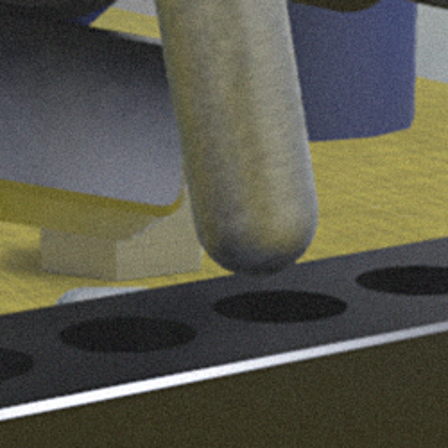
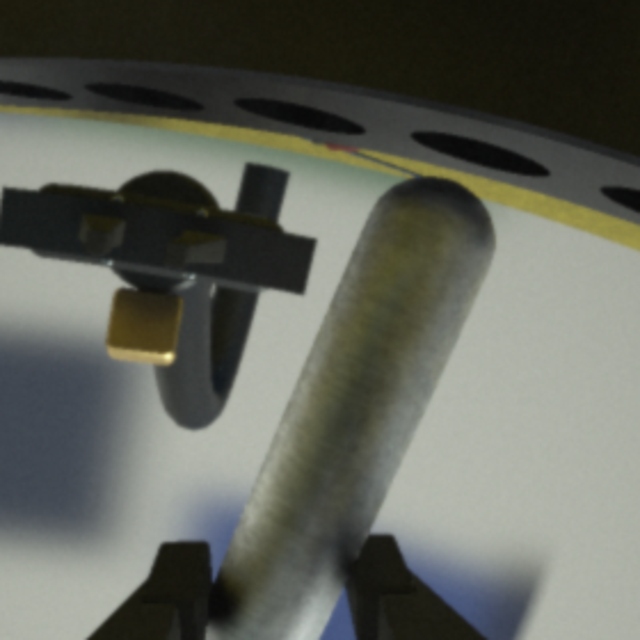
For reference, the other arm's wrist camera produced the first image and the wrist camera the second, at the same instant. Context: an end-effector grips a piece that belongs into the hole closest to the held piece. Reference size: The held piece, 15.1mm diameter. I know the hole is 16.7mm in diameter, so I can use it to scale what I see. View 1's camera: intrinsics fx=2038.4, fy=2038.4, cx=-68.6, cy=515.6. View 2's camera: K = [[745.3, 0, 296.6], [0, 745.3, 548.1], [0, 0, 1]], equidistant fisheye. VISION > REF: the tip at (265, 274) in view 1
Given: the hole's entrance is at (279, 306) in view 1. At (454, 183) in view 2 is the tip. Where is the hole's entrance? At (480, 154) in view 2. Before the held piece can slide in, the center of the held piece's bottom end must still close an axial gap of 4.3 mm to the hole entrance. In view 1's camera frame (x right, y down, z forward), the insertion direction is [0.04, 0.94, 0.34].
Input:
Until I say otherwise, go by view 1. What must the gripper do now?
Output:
Tilt the piece's rear end 10° right, pivoting on its tip. Shift the piece 1.7 mm right and 0.9 mm away from the camera. Then guide it straight in.
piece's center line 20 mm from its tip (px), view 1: (238, 113)
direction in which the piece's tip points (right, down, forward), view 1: [0.21, 0.93, 0.29]
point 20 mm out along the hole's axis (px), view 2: (436, 315)
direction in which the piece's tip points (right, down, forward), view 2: [0.38, -0.87, -0.31]
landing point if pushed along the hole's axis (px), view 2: (463, 149)
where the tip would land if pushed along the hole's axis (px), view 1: (265, 308)
